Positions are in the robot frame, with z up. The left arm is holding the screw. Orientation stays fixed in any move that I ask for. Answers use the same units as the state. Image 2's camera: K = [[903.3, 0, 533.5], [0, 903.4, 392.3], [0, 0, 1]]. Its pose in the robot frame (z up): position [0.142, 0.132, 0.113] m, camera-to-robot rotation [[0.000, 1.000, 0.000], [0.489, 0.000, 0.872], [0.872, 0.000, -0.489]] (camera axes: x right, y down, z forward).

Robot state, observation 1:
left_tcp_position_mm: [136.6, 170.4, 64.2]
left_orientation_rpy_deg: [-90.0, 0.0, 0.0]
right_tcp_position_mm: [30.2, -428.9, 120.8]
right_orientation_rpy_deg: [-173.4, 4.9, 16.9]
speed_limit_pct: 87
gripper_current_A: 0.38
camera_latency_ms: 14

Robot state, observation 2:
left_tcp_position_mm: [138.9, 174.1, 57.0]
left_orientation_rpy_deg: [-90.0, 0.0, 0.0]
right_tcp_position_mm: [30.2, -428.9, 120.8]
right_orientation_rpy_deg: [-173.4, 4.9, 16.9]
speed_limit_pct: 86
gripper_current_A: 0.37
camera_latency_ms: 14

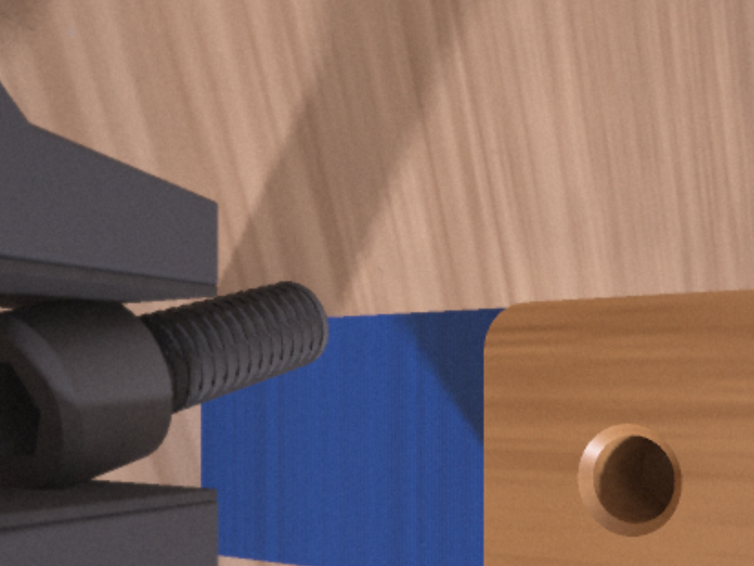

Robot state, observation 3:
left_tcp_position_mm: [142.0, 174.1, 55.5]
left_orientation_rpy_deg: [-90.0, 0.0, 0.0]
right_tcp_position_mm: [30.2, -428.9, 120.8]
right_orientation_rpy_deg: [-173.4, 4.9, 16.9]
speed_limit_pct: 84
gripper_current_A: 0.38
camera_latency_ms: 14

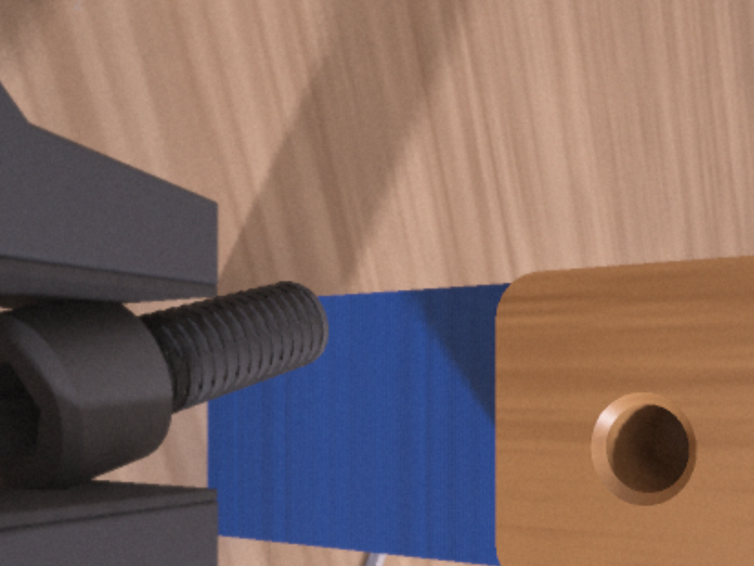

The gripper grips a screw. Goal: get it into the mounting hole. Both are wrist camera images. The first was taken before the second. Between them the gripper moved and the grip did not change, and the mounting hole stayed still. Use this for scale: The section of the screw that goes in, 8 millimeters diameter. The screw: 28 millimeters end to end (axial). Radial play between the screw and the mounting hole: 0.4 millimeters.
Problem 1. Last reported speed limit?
84%
